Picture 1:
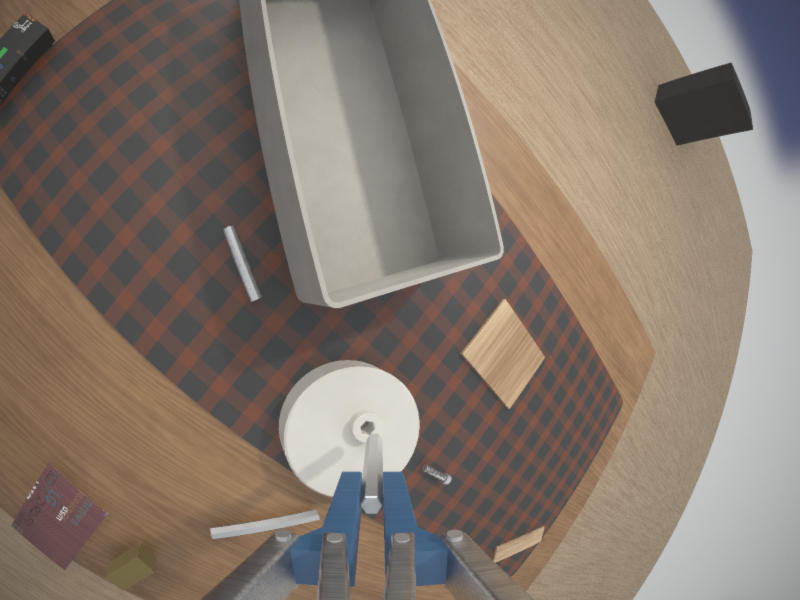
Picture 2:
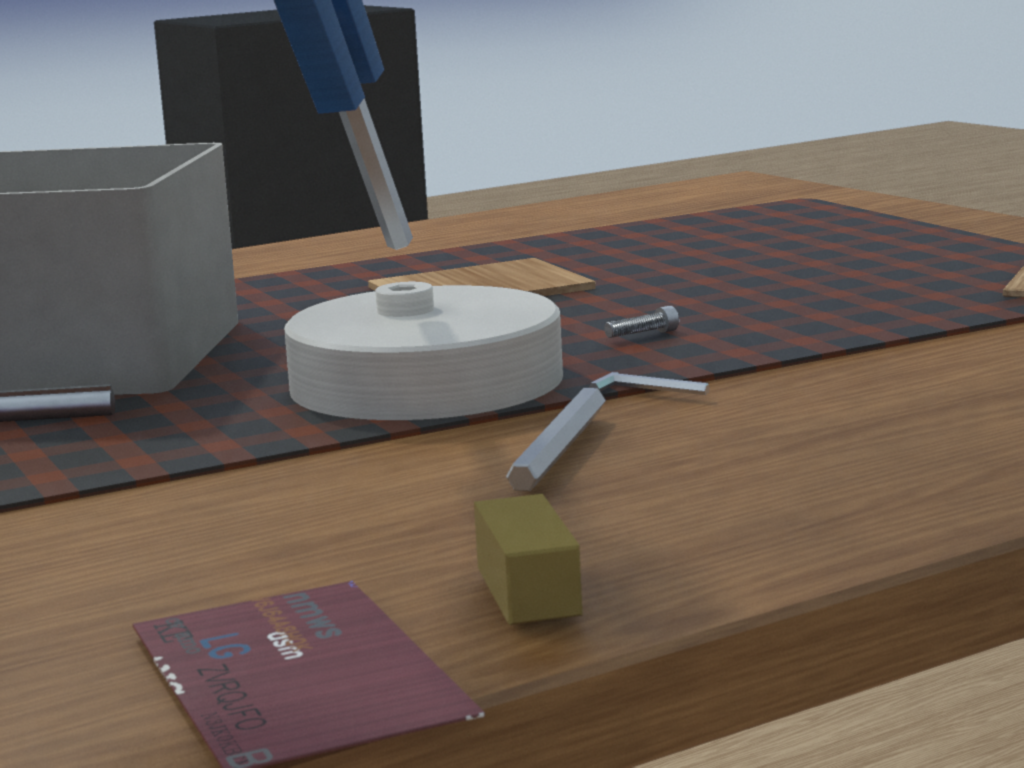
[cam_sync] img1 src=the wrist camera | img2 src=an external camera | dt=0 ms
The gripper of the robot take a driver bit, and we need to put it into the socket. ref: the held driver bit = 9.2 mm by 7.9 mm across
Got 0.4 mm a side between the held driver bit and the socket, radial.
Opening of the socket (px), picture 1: [367, 428]
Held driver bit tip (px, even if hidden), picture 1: [374, 439]
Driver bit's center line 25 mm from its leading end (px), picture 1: [373, 454]
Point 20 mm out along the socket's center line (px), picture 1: [380, 440]
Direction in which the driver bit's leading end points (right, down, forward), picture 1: [-0.05, 0.05, 1.00]
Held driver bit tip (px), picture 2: [400, 243]
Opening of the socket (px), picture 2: [404, 287]
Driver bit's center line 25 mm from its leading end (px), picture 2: [378, 180]
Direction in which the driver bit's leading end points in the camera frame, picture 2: [0.26, 0.79, 0.56]
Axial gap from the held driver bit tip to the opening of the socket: 15.8 mm
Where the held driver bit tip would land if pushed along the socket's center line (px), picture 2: [403, 288]
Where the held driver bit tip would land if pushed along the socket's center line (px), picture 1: [364, 430]
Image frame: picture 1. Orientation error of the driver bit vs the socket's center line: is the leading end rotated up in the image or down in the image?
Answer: Down
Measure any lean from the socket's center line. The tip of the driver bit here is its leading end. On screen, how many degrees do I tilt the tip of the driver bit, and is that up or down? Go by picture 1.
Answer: 5°, up
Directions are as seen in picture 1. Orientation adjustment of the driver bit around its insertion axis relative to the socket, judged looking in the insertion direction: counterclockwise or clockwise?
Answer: clockwise
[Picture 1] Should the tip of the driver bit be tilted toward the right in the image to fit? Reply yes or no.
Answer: no
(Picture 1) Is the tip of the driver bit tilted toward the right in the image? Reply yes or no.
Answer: yes
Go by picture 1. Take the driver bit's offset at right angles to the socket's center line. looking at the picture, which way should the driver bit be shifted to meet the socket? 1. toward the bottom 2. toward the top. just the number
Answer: 2
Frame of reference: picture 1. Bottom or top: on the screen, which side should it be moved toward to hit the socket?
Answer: top
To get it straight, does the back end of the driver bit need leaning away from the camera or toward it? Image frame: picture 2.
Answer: Away from the camera
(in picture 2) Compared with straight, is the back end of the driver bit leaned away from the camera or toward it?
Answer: Toward the camera
